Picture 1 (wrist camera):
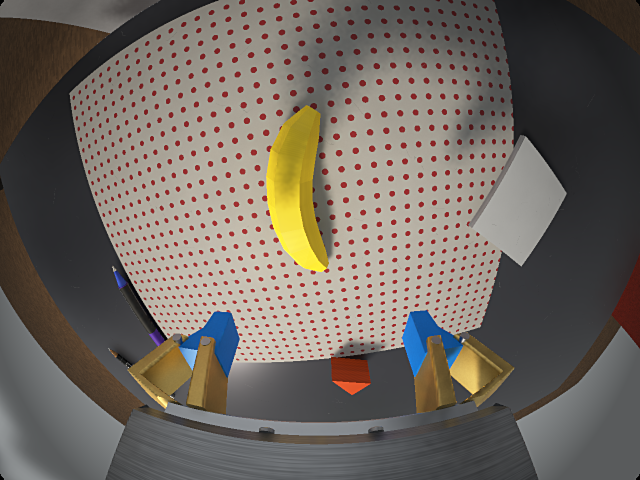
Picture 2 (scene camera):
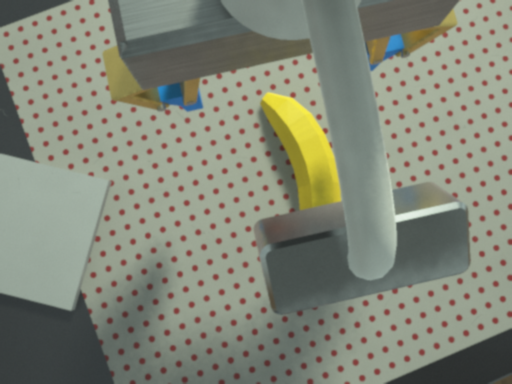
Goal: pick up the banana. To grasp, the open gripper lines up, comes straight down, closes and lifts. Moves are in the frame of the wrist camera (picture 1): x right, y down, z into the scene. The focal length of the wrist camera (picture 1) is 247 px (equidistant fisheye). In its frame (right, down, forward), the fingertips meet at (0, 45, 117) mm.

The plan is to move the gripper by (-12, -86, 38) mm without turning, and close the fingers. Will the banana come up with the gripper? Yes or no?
Yes

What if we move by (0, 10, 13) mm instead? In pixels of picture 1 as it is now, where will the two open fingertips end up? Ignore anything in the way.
(244, 334) and (396, 333)

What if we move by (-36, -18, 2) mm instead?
(176, 288) and (337, 293)

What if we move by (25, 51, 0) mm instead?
(287, 408) and (434, 397)

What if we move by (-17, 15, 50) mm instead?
(236, 321) and (358, 323)

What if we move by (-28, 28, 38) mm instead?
(219, 342) and (343, 347)

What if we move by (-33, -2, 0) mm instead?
(181, 316) and (342, 324)

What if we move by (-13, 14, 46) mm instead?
(240, 322) and (364, 324)
